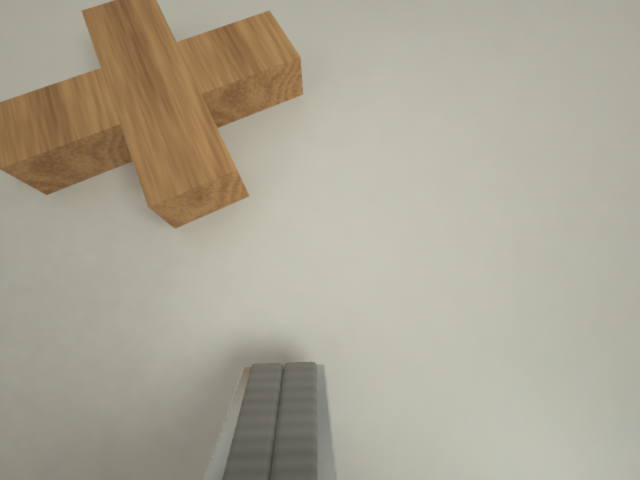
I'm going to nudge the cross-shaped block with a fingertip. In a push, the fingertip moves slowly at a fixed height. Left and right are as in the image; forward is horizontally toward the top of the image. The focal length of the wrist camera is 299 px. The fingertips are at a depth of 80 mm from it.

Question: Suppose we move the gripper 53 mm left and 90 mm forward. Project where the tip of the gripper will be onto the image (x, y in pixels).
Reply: (152, 123)

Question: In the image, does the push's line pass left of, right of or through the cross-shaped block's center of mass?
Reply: Left of it

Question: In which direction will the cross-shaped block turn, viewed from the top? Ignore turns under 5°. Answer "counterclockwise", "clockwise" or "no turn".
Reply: clockwise

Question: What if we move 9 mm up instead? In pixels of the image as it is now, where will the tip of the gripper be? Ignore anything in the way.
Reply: (282, 396)

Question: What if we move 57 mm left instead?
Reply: (74, 391)

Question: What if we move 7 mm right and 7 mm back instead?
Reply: (313, 421)

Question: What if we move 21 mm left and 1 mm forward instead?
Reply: (209, 388)
